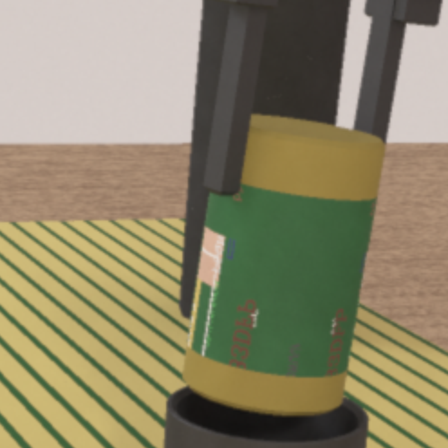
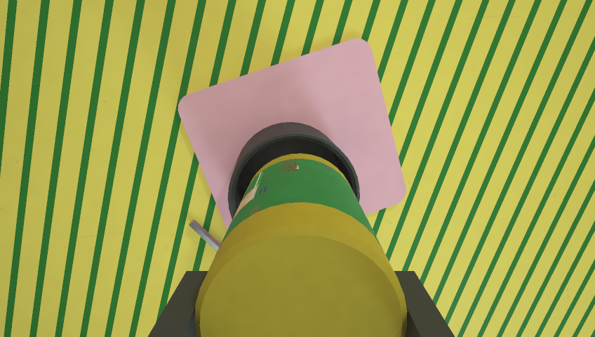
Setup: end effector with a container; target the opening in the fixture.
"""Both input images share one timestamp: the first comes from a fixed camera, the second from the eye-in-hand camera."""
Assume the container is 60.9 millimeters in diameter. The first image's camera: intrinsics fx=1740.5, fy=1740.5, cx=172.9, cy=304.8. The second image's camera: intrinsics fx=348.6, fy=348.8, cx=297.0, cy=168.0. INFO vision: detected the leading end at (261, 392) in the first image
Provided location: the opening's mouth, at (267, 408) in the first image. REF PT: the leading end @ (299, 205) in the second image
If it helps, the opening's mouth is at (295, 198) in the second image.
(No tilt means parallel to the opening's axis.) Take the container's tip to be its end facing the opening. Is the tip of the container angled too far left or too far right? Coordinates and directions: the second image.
Too far right
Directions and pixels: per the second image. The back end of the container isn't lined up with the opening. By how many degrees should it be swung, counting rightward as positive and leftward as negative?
+4.7°
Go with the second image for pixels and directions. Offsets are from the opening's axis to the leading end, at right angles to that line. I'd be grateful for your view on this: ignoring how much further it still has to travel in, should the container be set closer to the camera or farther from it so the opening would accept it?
closer
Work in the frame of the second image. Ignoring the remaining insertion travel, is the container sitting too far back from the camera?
Yes.
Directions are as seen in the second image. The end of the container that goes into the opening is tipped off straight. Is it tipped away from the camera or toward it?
away
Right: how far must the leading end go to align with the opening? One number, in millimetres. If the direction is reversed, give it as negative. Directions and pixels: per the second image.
-1
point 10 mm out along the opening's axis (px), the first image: (269, 383)
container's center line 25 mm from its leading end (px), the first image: (271, 328)
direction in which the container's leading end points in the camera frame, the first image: [-0.14, 0.97, 0.21]
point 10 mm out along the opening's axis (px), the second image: (296, 204)
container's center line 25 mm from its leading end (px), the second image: (299, 223)
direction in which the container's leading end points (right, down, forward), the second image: [0.00, -0.24, 0.97]
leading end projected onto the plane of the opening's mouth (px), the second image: (298, 202)
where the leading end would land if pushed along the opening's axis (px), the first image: (260, 408)
